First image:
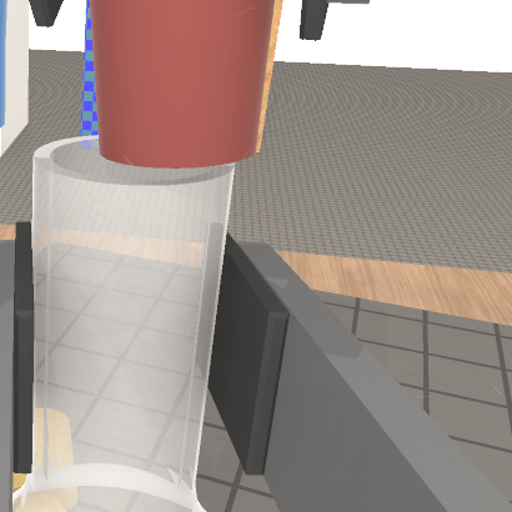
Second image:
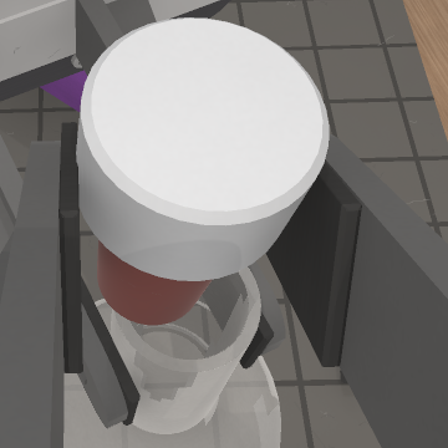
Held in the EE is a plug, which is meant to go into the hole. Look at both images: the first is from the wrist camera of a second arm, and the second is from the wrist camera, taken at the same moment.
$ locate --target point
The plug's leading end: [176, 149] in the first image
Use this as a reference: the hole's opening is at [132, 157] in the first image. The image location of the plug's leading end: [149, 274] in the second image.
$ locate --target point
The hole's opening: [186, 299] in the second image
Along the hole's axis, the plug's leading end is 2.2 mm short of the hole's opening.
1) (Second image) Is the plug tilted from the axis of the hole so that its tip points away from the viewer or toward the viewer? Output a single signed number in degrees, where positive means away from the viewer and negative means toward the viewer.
-1.1
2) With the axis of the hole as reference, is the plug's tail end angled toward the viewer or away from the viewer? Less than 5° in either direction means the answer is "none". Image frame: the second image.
none
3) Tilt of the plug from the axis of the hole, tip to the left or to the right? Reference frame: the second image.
Left
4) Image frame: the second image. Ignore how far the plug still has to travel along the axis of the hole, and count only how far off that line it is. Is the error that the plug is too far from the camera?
Yes
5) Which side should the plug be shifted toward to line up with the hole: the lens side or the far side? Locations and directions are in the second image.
the lens side
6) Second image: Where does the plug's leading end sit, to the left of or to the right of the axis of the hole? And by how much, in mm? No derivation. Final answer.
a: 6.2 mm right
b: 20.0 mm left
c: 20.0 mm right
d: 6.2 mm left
d
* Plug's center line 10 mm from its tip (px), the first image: [179, 49]
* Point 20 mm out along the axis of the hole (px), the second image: [204, 243]
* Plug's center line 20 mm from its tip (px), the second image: [170, 213]
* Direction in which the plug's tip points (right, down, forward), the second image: [-0.05, 0.47, 0.88]
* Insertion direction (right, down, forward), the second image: [0.01, 0.47, 0.88]
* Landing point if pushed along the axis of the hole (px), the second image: [148, 280]
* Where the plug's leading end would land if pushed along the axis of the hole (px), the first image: [174, 169]
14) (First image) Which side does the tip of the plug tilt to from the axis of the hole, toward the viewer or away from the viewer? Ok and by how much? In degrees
0.9° toward
